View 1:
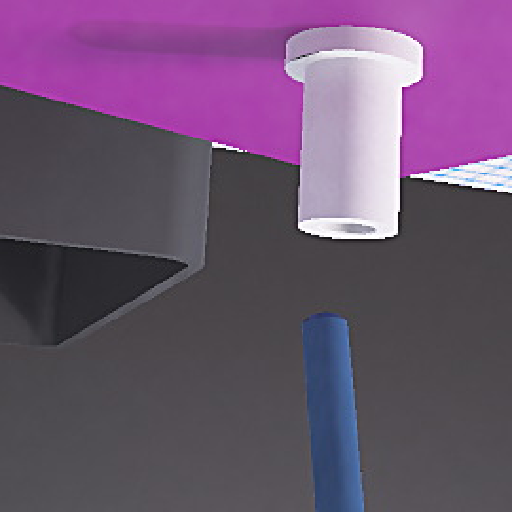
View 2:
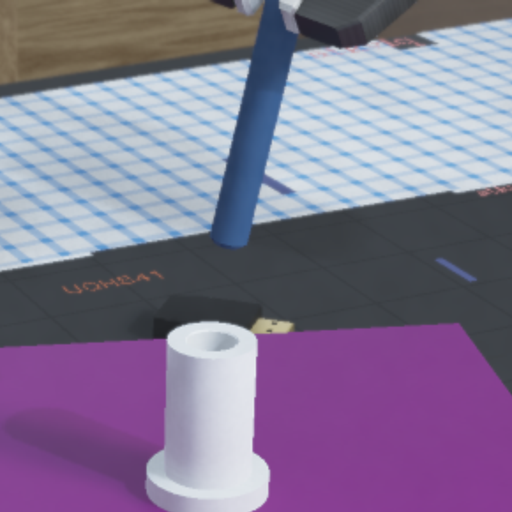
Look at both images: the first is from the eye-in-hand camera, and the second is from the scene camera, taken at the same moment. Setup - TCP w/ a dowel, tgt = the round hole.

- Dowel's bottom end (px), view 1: [323, 317]
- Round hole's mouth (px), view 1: [347, 228]
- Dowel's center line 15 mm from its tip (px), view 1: [337, 485]
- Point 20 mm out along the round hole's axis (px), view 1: [339, 443]
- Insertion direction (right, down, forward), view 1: [0.07, -0.92, 0.37]
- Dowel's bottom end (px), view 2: [227, 244]
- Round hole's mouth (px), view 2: [212, 340]
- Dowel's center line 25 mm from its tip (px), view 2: [280, 23]
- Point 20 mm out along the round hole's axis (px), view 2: [217, 166]
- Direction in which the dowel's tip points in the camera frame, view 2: [-0.19, 0.89, 0.41]
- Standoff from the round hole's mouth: 9 mm
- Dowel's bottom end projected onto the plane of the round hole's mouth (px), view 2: [224, 322]
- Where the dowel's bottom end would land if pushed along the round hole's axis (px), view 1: [328, 217]
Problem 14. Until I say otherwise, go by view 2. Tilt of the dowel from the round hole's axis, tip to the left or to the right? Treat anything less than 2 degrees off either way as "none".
Left
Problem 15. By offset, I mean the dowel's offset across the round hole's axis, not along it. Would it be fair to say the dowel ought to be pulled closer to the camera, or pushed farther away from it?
pulled
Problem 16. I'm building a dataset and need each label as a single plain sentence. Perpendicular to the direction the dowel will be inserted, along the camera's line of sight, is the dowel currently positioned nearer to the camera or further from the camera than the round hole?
It is positioned further from the camera.
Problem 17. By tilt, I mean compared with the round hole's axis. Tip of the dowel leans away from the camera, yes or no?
No
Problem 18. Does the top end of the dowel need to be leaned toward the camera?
Yes
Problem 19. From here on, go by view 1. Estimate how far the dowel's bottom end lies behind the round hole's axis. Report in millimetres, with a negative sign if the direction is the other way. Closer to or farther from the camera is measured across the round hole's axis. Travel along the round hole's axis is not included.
-5
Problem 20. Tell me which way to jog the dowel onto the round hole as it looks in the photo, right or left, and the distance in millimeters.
Right, 2 millimeters
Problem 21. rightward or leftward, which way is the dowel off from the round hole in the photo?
leftward
